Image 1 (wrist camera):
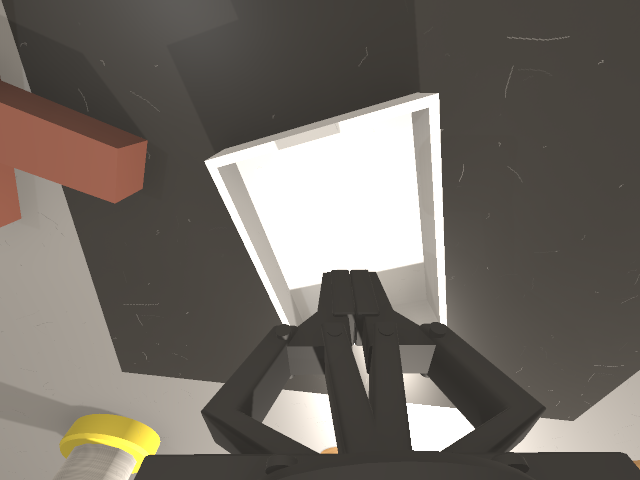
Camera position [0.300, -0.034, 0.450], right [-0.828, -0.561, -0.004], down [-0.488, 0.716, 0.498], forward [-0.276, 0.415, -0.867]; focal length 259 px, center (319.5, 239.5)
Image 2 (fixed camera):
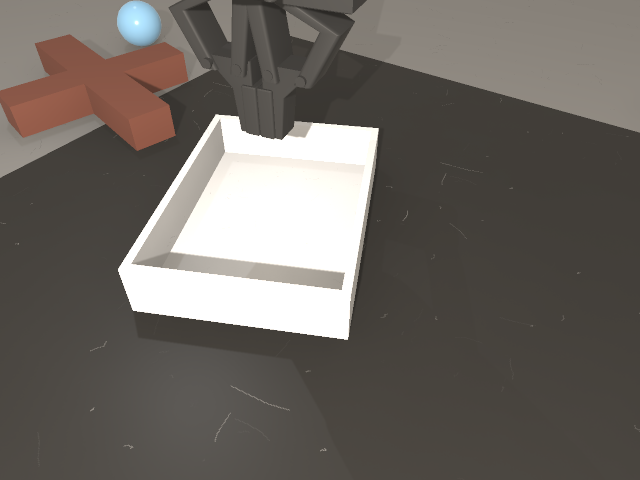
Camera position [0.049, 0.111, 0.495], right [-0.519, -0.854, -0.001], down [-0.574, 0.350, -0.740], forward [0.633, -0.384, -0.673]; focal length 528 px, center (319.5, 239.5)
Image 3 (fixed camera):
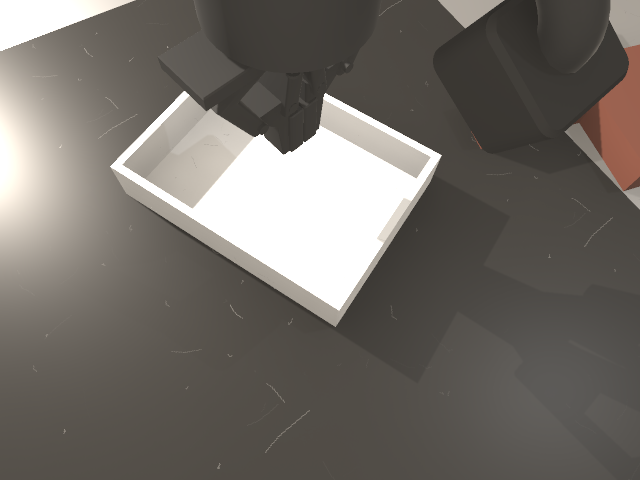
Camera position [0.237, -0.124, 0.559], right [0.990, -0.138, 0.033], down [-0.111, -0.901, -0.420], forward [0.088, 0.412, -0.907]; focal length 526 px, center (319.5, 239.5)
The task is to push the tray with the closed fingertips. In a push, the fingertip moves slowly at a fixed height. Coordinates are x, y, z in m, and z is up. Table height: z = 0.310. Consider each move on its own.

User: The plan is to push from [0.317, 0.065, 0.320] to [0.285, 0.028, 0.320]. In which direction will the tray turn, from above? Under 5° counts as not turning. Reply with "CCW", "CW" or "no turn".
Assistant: CW

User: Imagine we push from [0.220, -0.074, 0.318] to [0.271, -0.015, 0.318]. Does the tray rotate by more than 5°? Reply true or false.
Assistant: true

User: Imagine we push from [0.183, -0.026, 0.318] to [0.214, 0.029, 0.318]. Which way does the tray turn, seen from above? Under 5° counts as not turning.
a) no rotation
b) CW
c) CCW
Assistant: b

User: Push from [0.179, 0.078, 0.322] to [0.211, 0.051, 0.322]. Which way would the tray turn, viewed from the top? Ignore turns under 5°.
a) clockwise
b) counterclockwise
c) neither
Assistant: c

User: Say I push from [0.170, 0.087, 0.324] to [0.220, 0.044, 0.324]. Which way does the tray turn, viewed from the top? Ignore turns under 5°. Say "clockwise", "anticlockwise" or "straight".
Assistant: straight

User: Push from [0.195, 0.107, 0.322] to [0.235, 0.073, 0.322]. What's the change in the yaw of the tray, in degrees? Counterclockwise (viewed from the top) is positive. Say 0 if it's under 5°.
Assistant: -13

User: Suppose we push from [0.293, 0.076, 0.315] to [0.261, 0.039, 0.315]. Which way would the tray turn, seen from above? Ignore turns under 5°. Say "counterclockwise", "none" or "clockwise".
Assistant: none
